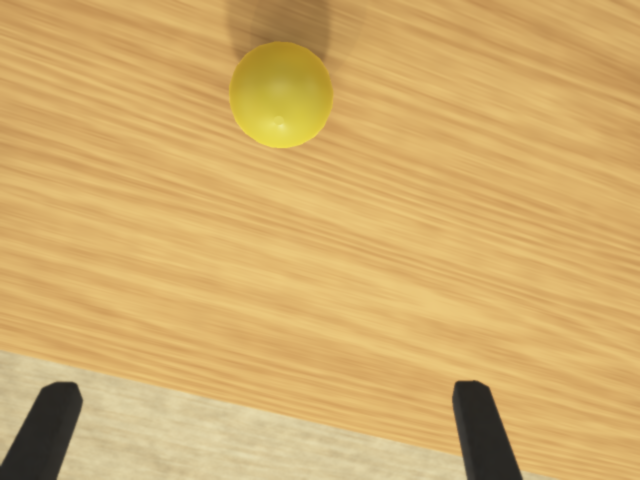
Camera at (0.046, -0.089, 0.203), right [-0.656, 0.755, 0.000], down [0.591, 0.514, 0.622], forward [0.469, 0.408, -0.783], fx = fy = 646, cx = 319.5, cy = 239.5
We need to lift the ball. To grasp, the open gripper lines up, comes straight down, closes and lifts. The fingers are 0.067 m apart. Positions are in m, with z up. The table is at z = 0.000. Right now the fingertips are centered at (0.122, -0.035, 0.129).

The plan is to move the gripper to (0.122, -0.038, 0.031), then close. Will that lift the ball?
No

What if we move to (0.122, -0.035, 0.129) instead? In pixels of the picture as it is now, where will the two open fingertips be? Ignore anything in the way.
(81, 391) and (455, 389)
